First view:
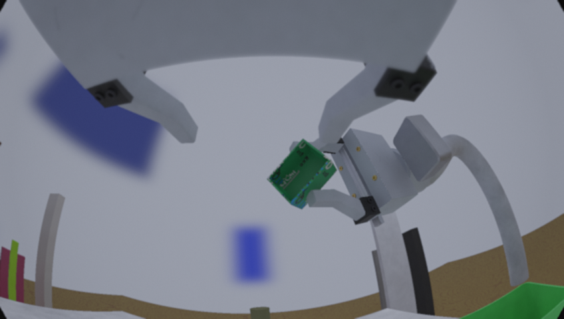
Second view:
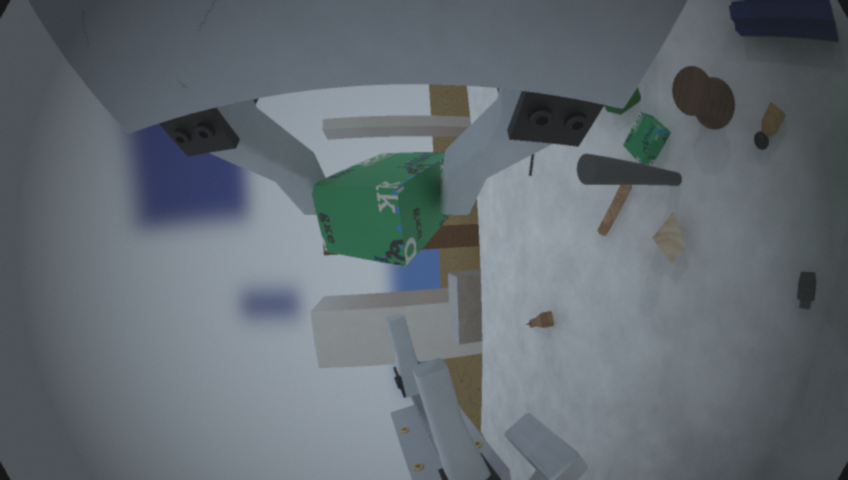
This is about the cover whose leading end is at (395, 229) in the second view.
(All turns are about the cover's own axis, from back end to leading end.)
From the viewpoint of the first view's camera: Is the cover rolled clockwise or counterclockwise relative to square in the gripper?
Counterclockwise

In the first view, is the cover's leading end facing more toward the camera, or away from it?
Toward

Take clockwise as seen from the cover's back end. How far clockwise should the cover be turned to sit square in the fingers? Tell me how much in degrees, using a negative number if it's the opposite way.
-24

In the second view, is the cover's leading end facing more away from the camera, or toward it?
Away

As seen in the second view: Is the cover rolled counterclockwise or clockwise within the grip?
Clockwise
